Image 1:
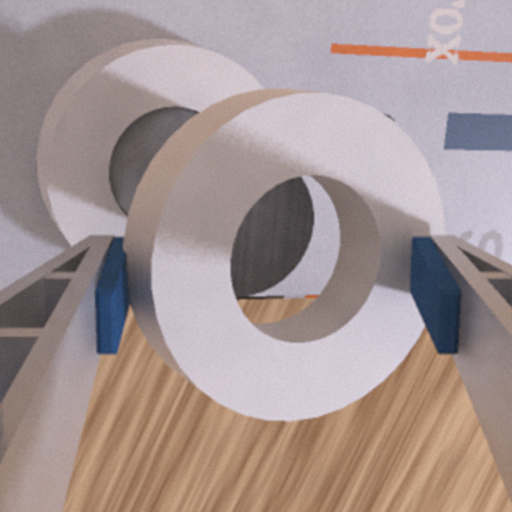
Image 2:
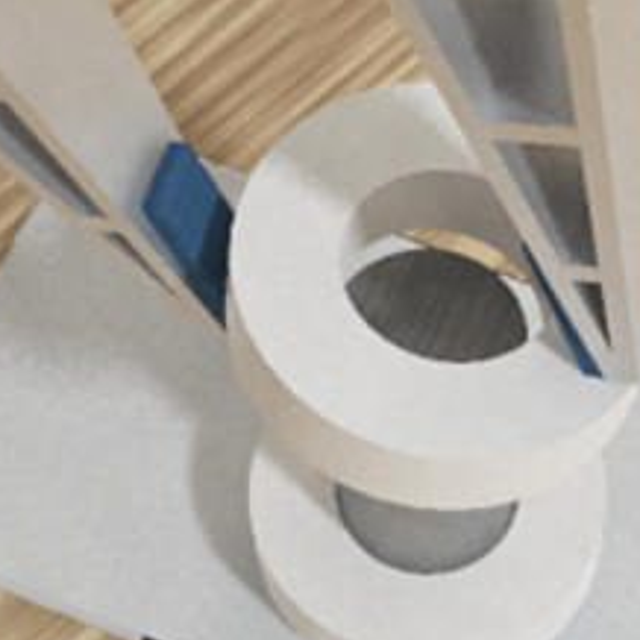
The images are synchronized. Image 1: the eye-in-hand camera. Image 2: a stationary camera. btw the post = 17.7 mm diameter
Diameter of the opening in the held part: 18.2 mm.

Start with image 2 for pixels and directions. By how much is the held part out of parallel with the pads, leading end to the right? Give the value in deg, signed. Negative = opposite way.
-25
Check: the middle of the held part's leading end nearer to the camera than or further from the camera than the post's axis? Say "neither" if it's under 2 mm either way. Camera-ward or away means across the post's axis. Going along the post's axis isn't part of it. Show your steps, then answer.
Image 2: leading end at (436, 322), post at (426, 337)
Image 1: leading end at (270, 245), post at (244, 225)
Let g be the gap along the axis, d the offset away from image 2's camera, and s the offset to the right in image 2
s ≈ 0.9 mm
In image 2 it looks 1.3 mm out along the axis: 0.48 g + 0.88 d = 1.3
In image 1 it looks 3.7 mm out along the axis: 0.42 g - 0.77 d + 0.47 s = 3.7
Solving: g = 5.3 mm, d = -1.4 mm
=> neither
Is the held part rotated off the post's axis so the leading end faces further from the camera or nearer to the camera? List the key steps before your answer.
Leading end at (436, 322)
10 mm back along its center line: (453, 256)
If it were straight, that would be at (436, 260)
The difference has a component of 4.6 px further from the camera
At about 10.96 px/mm, that's 4.6 / 10.96 = 0.4 mm
Its rear end leans asin(0.4 / 10) = 2° that way, so its leading end points nearer to the camera
=> Nearer
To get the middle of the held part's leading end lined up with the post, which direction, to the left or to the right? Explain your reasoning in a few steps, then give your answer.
Leading end at (436, 322), post at (426, 337)
Gap along the axis ≈ 5.2 mm
Pushed straight on, it lands at (436, 352)
Its miss has a component of 10.1 px to the right
Scale that way ≈ 11.57 px/mm
Offset = 10.1 / 11.57 = 0.9 mm
=> Left
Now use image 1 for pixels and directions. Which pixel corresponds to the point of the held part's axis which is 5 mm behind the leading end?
(291, 253)
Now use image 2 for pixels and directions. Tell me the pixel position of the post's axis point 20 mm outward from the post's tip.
(425, 212)
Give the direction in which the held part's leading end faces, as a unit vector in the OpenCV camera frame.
[-0.14, 0.36, 0.92]
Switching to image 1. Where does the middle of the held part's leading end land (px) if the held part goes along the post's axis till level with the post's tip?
(254, 232)
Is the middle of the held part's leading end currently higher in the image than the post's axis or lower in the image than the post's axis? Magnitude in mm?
Lower, 1.1 mm
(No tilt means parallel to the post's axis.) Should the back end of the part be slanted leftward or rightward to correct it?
It should be slanted leftward.
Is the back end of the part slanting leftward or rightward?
It slants rightward.
